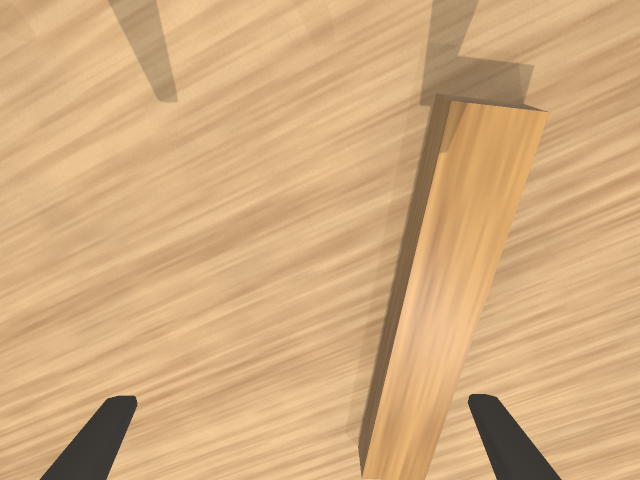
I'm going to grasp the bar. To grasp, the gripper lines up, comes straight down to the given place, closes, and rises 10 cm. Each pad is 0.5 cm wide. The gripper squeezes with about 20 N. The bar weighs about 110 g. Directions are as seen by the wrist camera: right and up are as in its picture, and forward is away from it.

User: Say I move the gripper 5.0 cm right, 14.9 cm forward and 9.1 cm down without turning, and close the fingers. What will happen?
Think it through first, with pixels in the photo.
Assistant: Open fingertips: (317, 454) and (465, 453)
Their height above the table: 0.6 cm
Way in: clear.
The fingers overlap it by 1.6 cm from their tips.
Width at the pads: 3.8 cm
Once gripped, the pads press on it head-on.
Weight: about 110 g
Center of mass: (429, 322), 10.8 cm horizontally from the middle of where it's gripped
The pads can hold that.
Answer: It's held firmly, and lifts cleanly.

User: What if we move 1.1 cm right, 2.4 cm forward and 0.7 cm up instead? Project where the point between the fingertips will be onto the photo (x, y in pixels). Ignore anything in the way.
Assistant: (338, 351)

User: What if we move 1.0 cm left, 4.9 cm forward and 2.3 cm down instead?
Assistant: (283, 410)

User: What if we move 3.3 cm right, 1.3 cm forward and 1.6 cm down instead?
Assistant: (411, 434)

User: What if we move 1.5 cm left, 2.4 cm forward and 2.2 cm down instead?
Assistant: (262, 437)
